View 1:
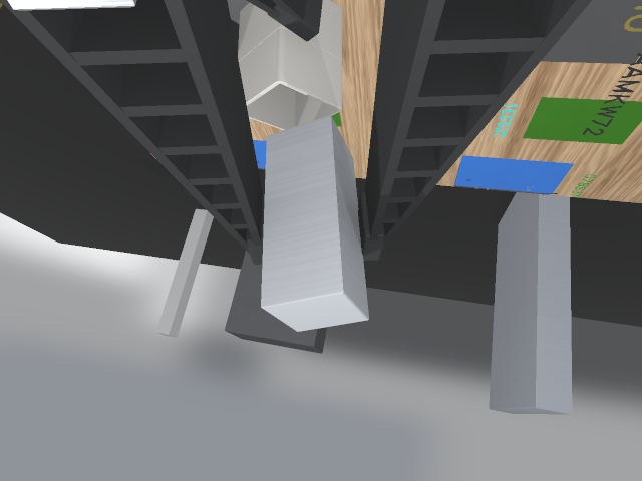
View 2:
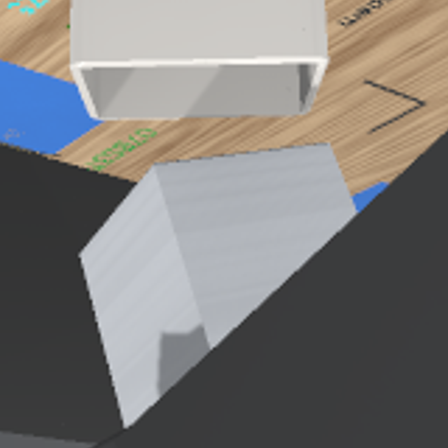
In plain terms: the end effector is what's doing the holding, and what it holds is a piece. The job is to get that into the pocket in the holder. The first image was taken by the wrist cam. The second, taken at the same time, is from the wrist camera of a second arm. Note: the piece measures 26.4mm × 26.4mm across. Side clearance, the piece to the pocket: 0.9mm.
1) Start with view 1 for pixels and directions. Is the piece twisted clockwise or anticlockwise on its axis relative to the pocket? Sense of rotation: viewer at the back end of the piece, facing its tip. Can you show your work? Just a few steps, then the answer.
Across its tip, its midline runs from (281, 156) to (342, 137)
Matched to the pocket, that would run from (291, 164) to (334, 128)
So it's rolled about 27° clockwise
Final answer: Clockwise
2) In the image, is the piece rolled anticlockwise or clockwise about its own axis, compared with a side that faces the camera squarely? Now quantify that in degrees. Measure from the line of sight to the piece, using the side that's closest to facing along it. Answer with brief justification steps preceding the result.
Across its tip, its midline runs from (281, 156) to (342, 137)
Square to the camera, that would run from (278, 148) to (344, 146)
So it's rolled about 21° anticlockwise
Final answer: Anticlockwise, 21 degrees
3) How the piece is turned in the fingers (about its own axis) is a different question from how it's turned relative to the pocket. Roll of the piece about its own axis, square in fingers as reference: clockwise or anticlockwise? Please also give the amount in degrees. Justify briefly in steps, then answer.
Across its tip, its midline runs from (281, 156) to (342, 137)
Square in the fingers, that would run from (278, 148) to (344, 146)
So it's rolled about 21° anticlockwise
Final answer: Anticlockwise, 21 degrees
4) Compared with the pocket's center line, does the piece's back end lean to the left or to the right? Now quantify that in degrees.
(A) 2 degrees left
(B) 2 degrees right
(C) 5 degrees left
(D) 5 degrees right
B
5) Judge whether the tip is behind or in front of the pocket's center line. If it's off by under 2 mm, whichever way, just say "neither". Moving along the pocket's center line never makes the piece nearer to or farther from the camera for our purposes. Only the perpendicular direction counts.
Behind
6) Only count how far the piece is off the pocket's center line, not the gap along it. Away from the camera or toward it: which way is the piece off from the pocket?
away
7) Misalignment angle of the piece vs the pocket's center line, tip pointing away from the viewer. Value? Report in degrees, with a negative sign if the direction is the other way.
20
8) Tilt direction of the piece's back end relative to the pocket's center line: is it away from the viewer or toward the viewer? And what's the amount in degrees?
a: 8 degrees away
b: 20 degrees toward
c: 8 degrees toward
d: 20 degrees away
b
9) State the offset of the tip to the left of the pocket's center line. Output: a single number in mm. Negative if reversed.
-9.5
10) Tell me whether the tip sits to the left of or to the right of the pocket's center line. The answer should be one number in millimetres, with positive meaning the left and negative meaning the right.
-9.5
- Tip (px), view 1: (311, 147)
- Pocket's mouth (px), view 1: (288, 111)
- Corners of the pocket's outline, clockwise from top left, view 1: (237, 112), (279, 83), (339, 110), (294, 133)
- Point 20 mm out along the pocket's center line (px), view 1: (286, 160)
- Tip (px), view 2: (202, 196)
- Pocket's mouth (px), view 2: (199, 93)
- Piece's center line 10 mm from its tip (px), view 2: (225, 268)
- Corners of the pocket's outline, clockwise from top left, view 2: (79, 68), (318, 62), (301, 114), (99, 118)
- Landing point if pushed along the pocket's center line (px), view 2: (200, 113)
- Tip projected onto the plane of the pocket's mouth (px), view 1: (312, 121)
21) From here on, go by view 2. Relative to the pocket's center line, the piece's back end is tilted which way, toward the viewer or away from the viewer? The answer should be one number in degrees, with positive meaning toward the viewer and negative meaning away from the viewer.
11
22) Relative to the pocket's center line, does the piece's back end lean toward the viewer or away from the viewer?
Toward
